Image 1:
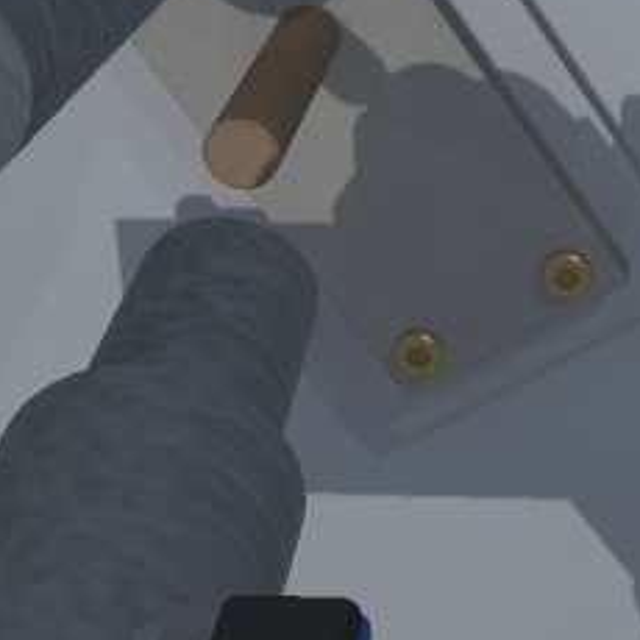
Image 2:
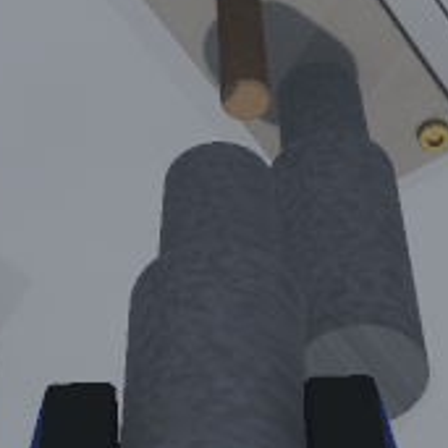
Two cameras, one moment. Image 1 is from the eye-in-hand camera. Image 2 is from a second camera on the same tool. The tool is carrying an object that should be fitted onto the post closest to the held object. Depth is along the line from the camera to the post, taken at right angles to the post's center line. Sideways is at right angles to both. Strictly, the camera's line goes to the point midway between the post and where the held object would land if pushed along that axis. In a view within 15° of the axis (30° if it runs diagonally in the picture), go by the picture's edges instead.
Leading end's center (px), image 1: (228, 294)
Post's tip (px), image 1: (239, 157)
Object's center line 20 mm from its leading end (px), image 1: (166, 452)
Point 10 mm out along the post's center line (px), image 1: (211, 206)
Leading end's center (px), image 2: (219, 186)
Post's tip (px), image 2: (245, 102)
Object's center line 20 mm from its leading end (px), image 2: (217, 286)
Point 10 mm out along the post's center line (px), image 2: (248, 143)
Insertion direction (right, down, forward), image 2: [-0.02, -0.47, 0.88]
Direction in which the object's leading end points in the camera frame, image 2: [0.02, -0.45, 0.89]
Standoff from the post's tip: 22 mm
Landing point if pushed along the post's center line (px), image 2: (215, 93)
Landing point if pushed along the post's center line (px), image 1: (286, 174)
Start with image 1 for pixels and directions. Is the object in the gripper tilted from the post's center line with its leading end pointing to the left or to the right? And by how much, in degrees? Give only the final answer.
3 degrees left
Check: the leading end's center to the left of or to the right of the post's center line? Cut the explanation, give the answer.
Right
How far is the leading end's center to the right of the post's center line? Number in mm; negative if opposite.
5
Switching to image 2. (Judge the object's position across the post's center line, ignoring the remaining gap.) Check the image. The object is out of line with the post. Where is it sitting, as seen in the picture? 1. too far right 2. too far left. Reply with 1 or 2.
2
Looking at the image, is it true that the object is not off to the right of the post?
Yes
